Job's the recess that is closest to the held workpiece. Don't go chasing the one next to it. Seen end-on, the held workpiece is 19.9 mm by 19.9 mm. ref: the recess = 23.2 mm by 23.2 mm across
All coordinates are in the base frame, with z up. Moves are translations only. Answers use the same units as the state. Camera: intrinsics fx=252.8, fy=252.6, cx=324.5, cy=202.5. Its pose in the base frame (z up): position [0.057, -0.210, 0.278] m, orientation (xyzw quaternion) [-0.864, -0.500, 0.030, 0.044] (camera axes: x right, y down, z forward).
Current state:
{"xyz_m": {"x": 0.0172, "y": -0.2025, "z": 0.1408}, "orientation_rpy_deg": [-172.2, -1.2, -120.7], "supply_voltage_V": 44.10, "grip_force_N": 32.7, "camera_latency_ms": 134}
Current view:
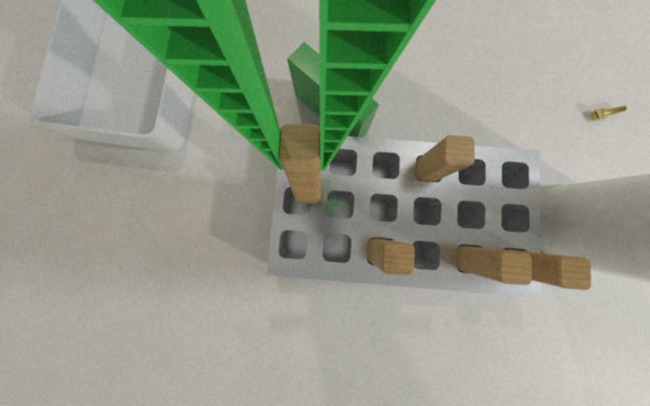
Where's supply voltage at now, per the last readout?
44.10 V
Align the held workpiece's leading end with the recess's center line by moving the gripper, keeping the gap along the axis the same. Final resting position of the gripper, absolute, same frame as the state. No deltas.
{"x": 0.0175, "y": -0.2144, "z": 0.1408}
